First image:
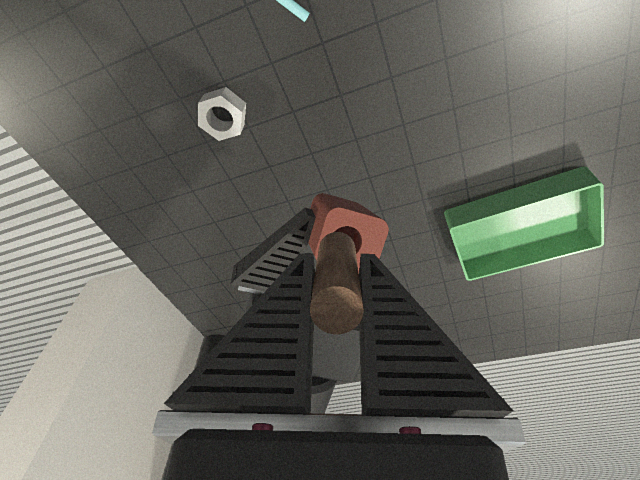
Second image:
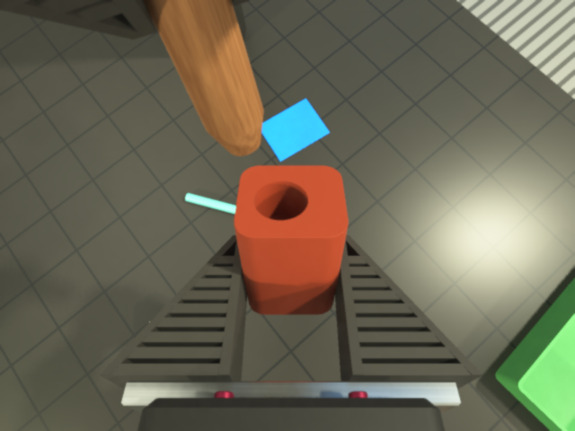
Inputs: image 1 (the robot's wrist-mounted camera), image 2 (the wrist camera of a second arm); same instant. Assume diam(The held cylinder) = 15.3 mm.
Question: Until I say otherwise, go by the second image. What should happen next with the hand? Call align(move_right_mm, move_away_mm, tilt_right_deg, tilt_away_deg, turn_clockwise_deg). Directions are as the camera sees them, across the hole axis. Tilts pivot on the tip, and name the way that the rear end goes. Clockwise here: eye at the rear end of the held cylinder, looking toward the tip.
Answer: align(9.3, -3.8, 11, 5, 0)
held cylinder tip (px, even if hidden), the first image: (337, 242)
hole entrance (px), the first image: (345, 242)
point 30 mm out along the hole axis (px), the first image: (361, 261)
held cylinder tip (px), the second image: (244, 143)
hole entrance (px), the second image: (281, 199)
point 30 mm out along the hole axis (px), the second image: (278, 113)
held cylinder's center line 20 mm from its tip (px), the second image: (218, 78)
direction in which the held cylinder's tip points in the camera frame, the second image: [0.18, 0.59, 0.78]
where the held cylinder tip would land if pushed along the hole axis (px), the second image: (250, 193)
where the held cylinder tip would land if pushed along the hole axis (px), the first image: (329, 232)
